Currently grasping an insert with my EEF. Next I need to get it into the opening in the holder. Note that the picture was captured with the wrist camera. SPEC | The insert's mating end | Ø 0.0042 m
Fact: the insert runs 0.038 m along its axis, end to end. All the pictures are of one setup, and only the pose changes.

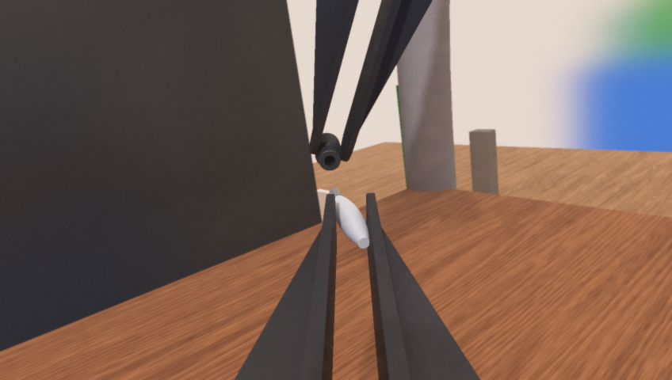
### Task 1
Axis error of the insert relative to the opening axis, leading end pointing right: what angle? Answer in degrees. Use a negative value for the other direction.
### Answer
-9
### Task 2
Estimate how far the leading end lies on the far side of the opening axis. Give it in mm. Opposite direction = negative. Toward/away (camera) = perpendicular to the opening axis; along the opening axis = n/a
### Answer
+3.4
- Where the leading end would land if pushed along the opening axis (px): (329, 168)
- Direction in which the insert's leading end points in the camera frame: [-0.23, -0.37, 0.90]

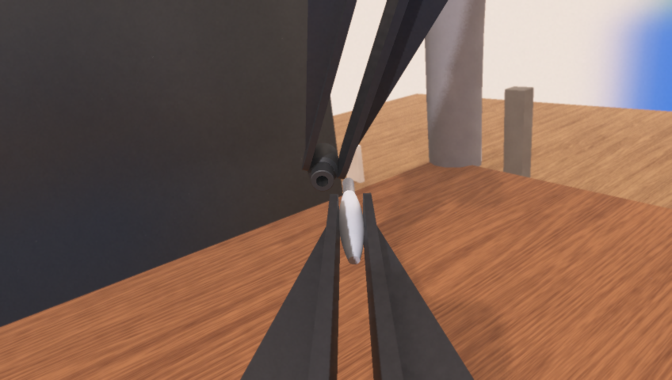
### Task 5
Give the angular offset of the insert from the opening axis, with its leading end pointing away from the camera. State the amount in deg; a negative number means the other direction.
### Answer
-8
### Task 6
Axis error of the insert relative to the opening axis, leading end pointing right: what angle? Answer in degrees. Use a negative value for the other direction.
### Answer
-1
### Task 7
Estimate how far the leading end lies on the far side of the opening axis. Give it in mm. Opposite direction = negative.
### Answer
-3.4
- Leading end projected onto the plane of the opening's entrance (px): (347, 173)
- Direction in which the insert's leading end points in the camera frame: [-0.02, -0.61, 0.79]

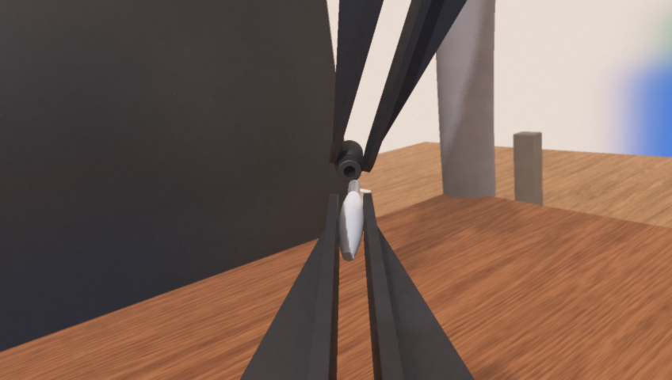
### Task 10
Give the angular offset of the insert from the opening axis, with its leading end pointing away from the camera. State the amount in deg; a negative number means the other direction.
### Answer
-11
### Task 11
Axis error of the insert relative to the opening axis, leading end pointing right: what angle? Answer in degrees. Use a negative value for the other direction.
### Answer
+4
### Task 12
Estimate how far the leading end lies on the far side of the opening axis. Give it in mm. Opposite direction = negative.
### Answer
+0.6
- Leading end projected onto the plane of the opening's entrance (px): (354, 172)
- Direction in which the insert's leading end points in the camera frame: [0.08, -0.56, 0.83]

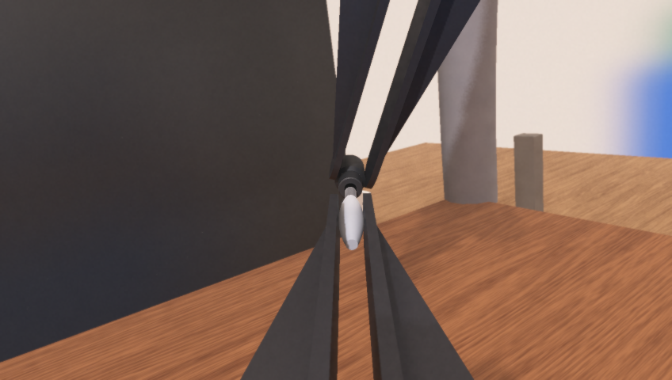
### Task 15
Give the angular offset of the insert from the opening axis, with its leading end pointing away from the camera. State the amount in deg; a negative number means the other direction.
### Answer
0
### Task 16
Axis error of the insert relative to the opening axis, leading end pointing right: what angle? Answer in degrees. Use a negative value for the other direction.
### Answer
0
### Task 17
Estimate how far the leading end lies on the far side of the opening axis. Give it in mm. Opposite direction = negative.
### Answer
0.0
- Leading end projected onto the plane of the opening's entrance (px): (350, 189)
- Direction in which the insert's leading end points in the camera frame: [0.02, -0.39, 0.92]

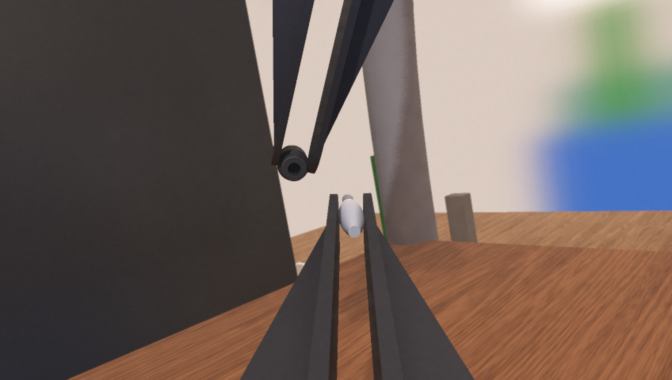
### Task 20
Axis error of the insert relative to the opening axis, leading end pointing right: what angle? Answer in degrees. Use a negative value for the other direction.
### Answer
+6
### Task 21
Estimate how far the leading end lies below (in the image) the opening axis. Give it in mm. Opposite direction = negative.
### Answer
+11.7
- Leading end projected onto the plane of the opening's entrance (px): (347, 199)
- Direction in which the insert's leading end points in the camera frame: [-0.03, -0.22, 0.98]

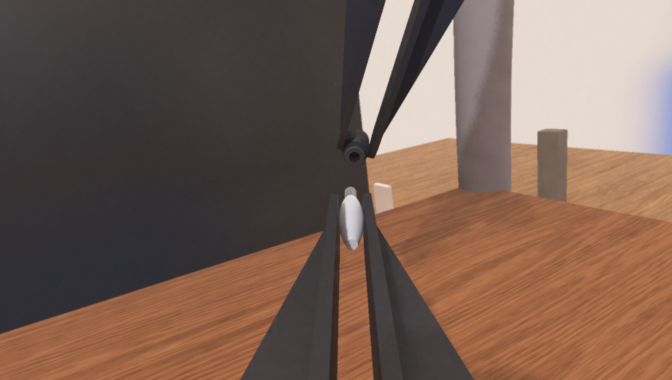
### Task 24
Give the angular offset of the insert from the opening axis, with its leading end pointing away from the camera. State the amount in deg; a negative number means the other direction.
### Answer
+1
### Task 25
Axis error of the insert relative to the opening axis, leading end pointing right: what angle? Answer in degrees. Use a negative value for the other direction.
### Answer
-3
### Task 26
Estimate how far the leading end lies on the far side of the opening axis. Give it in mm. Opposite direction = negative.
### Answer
+4.3
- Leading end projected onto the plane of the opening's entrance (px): (353, 166)
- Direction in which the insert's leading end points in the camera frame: [0.02, -0.39, 0.92]

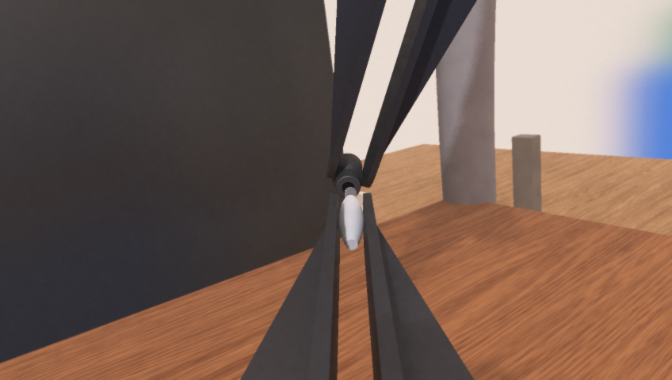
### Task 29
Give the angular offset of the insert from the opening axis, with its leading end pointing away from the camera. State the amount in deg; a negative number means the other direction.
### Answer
0
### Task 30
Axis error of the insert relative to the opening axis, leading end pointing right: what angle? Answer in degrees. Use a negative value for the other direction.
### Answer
0
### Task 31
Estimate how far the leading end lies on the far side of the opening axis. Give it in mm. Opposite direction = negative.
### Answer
+1.6
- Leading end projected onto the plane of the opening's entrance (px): (350, 191)
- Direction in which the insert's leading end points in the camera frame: [0.02, -0.39, 0.92]
